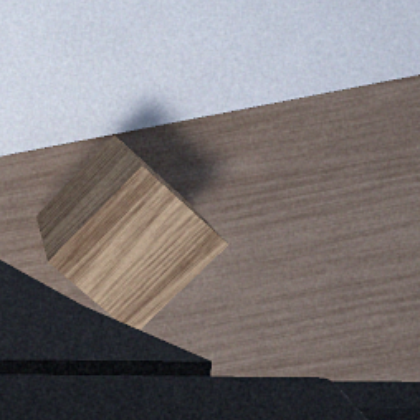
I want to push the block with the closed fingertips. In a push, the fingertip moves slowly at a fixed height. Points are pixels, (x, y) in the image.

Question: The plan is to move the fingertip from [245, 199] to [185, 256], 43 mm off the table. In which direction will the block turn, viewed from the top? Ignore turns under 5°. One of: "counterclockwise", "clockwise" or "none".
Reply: clockwise
